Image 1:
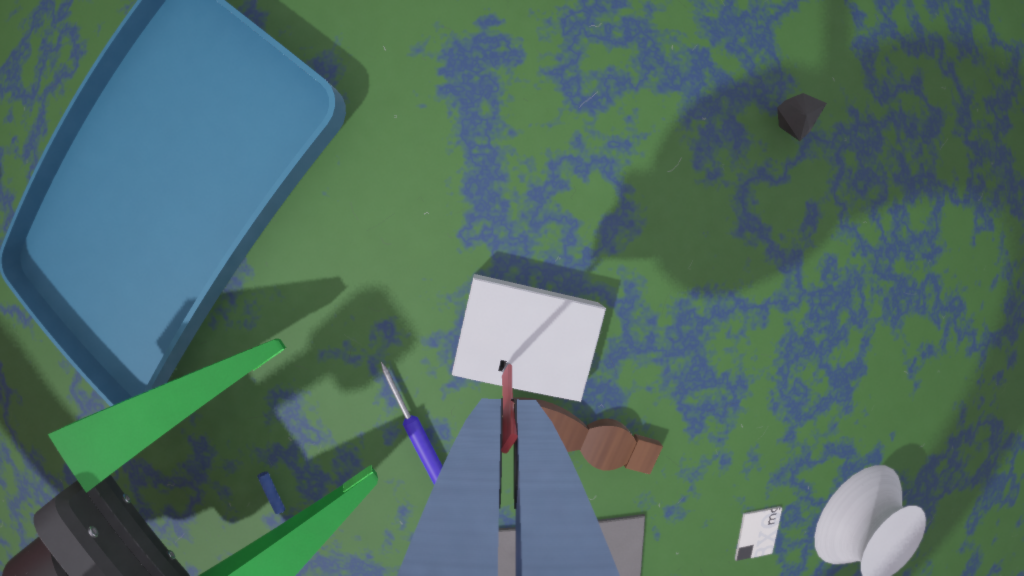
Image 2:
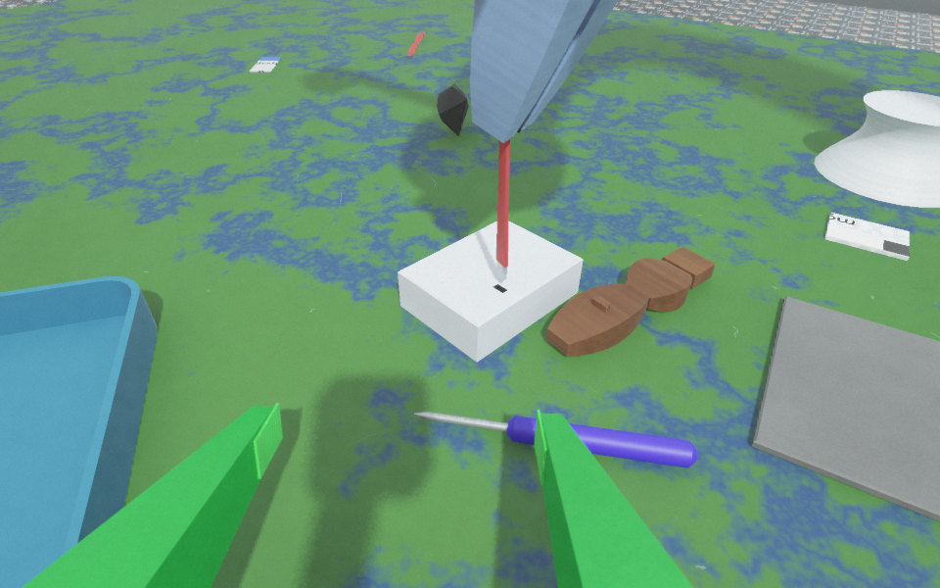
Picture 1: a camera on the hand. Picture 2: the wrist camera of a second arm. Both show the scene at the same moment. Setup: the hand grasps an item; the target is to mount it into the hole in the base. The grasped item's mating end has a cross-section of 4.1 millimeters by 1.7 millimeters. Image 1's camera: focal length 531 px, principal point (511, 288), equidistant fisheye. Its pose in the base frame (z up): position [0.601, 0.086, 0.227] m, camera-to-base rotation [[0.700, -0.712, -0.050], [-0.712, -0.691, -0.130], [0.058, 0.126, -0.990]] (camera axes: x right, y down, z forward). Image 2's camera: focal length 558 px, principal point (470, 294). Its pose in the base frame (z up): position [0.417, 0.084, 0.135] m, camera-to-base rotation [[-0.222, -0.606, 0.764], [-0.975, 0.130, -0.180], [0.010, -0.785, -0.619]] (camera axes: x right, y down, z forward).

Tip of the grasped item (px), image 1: (506, 367)
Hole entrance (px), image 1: (502, 365)
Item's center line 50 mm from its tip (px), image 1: (508, 408)
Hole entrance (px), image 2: (500, 288)
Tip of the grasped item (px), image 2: (501, 276)
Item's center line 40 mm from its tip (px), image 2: (503, 172)
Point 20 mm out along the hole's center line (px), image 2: (502, 240)
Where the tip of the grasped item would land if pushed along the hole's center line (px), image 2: (501, 285)
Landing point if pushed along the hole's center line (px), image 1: (506, 364)

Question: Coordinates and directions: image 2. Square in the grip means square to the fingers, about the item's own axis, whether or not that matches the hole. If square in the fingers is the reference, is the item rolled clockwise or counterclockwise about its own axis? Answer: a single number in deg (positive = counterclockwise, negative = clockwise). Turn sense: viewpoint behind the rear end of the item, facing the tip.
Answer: -27.7

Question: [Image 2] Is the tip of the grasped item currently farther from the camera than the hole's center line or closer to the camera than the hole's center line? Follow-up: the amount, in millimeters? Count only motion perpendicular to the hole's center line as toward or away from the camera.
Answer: Farther, 1.7 mm

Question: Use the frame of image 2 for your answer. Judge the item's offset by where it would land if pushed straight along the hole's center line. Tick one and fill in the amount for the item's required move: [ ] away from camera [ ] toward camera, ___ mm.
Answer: Toward camera, 1.7 mm

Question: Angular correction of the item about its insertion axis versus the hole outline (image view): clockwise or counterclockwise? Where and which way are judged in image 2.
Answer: counterclockwise

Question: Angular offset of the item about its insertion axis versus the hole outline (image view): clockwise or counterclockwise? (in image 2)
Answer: clockwise

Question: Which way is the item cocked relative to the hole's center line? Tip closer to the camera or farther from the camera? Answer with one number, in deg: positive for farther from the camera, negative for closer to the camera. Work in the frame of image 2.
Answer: 1.8

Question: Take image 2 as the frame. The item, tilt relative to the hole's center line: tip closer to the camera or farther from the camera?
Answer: Farther

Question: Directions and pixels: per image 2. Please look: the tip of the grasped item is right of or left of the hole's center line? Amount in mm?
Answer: Right, 0.3 mm

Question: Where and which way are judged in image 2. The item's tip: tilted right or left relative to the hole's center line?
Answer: Right

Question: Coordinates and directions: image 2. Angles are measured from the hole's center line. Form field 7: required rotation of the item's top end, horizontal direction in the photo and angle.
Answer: Right, 1.6°

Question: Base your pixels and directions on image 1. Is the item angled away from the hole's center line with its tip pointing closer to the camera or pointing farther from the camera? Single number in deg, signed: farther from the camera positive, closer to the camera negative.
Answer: 0.9

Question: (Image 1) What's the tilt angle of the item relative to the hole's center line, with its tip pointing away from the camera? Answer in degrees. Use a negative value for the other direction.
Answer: 0.9
